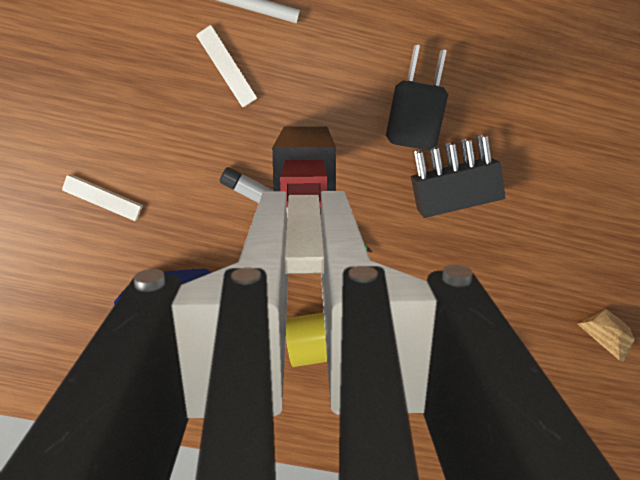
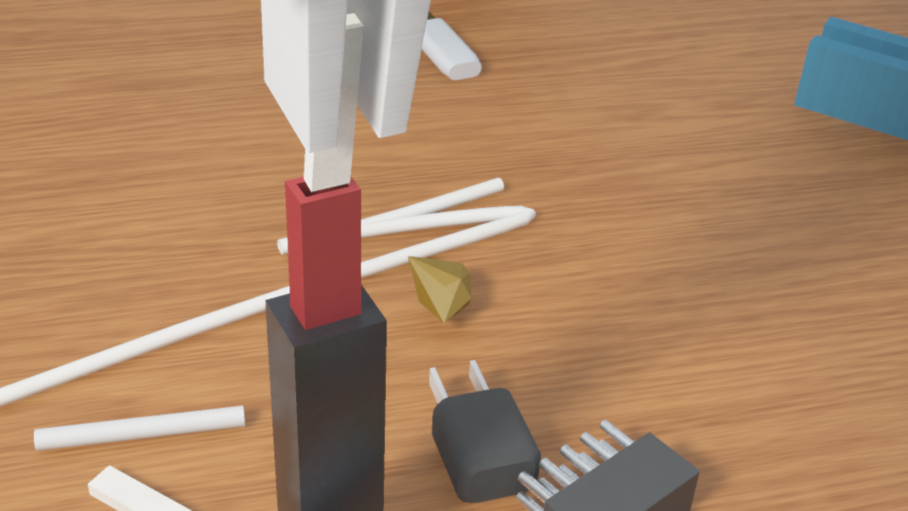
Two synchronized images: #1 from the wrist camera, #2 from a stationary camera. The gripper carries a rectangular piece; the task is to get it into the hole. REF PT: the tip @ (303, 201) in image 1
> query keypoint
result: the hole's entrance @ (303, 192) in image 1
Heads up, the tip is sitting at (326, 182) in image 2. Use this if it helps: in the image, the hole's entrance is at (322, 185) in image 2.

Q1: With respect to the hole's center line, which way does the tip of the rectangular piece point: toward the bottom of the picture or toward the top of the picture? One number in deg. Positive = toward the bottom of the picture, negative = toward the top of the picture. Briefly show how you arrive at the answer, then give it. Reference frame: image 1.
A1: Tip at (303, 201)
30 mm back along its center line: (304, 248)
If it were straight, that would be at (302, 229)
The difference has a component of 19.0 px toward the bottom of the picture
At about 4.17 px/mm, that's 19.0 / 4.17 = 4.6 mm
Its tail end leans asin(4.6 / 30) = 9° that way, so its tip points toward the top of the picture
Answer: -9
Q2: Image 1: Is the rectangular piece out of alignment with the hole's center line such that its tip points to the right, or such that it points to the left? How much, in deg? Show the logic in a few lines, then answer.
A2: Tip at (303, 201)
30 mm back along its center line: (304, 248)
If it were straight, that would be at (302, 229)
The difference has a component of 1.5 px to the right
At about 4.35 px/mm, that's 1.5 / 4.35 = 0.3 mm
Its tail end leans asin(0.3 / 30) = 1° that way, so its tip points to the left
Answer: 1° left
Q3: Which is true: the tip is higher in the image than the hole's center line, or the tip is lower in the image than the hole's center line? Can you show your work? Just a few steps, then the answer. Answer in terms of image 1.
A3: Tip at (303, 201), hole at (303, 192)
Gap along the axis ≈ 2.0 mm
Pushed straight in, it lands at (303, 199)
Its miss has a component of 7.3 px toward the bottom of the picture
Scale that way ≈ 3.44 px/mm
Offset = 7.3 / 3.44 = 2.1 mm
Answer: Lower
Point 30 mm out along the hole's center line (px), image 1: (302, 218)
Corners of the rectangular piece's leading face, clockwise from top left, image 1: (290, 196), (316, 195), (316, 205), (290, 206)
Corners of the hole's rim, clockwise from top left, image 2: (296, 183), (339, 173), (349, 186), (305, 197)
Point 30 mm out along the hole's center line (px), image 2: (320, 54)
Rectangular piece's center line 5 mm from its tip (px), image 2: (328, 163)
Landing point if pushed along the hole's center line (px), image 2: (326, 190)
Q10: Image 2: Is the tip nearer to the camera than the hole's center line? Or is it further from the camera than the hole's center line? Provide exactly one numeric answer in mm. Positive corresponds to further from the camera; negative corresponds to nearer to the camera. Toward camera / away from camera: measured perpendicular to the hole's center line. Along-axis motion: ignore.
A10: -1.9
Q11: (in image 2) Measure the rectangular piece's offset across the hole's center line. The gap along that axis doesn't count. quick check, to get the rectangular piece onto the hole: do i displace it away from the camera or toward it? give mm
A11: away from the camera, 1.9 mm
